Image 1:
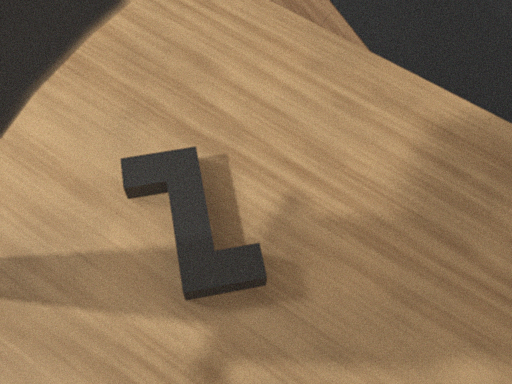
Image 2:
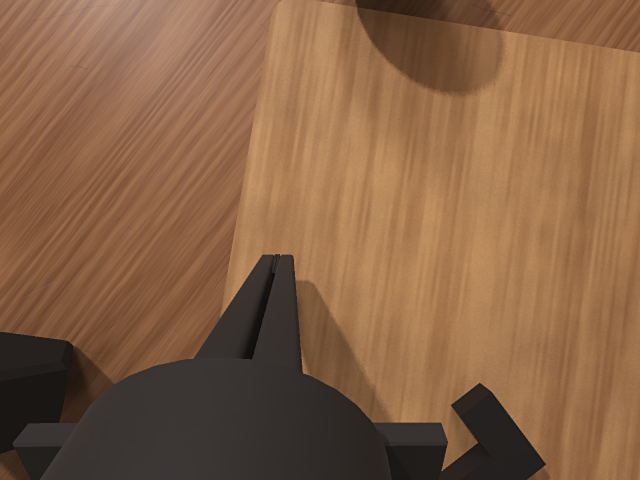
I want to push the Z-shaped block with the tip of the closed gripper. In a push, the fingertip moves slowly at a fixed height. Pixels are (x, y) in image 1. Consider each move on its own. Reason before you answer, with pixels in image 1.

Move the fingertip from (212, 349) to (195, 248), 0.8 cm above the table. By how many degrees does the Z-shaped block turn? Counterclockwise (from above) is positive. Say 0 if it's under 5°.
Center of mass: (191, 220)
The line of the push goes through the center of mass.
That leaves almost no lever to turn it.
Answer: 0

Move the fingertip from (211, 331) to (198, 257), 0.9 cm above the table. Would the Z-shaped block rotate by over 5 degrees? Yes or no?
Center of mass: (191, 220)
Looking along the push, its line passes 0.1 cm right of the center of mass.
That leaves almost no lever to turn it.
Answer: No

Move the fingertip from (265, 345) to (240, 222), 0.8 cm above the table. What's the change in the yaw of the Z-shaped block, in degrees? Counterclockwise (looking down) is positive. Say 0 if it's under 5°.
Center of mass: (191, 220)
Looking along the push, its line passes 2.6 cm right of the center of mass.
Pushing on the right turns it counterclockwise.
Answer: 26

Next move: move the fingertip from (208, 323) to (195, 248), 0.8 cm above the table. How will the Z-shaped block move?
Center of mass: (191, 220)
The line of the push goes through the center of mass.
That leaves almost no lever to turn it.
Answer: It slides along with almost no turn.

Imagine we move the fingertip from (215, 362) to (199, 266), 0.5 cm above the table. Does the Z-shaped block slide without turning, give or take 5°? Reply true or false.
Center of mass: (191, 220)
The line of the push goes through the center of mass.
That leaves almost no lever to turn it.
Answer: true

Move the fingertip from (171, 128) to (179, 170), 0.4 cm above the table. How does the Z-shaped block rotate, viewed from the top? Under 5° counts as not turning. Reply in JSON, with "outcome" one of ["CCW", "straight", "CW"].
Center of mass: (191, 220)
Looking along the push, its line passes 0.1 cm right of the center of mass.
That leaves almost no lever to turn it.
Answer: {"outcome": "straight"}

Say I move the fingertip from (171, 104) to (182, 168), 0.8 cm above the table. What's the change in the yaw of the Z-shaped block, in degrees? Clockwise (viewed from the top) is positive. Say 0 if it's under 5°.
Center of mass: (191, 220)
The line of the push goes through the center of mass.
That leaves almost no lever to turn it.
Answer: 0

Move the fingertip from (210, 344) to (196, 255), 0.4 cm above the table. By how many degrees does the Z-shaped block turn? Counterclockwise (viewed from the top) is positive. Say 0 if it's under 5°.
Center of mass: (191, 220)
The line of the push goes through the center of mass.
That leaves almost no lever to turn it.
Answer: 0
